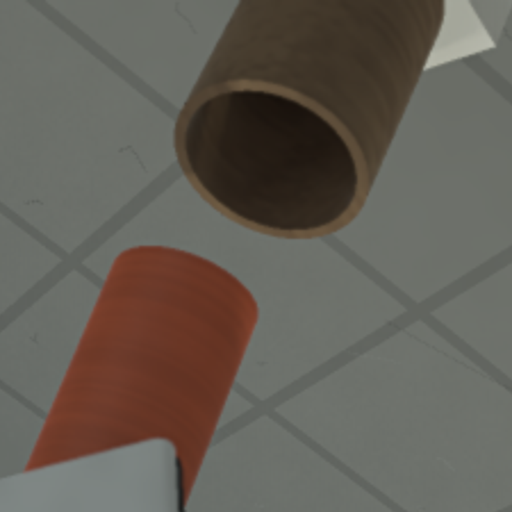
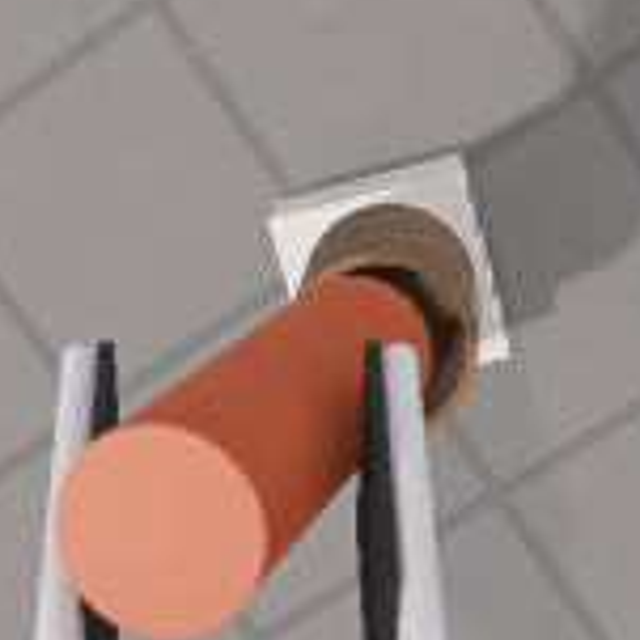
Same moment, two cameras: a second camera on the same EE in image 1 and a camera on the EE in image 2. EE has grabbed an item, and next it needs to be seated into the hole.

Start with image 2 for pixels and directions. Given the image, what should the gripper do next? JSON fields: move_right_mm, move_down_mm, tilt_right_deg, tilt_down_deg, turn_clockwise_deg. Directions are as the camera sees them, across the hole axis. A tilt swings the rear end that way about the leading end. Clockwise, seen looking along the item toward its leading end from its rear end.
{"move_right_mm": 2.1, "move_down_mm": 4.1, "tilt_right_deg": 10, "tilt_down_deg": 3, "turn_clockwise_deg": 0}
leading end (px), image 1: (185, 292)
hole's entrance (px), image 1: (270, 162)
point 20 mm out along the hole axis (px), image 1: (204, 296)
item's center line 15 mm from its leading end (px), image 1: (134, 416)
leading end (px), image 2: (354, 352)
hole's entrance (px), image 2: (380, 348)
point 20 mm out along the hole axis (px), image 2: (373, 399)
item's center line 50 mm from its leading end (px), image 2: (214, 481)
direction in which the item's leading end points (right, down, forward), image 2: [0.25, -0.23, 0.94]
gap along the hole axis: 17.3 mm
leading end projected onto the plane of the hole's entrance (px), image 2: (362, 312)
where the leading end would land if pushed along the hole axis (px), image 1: (241, 178)
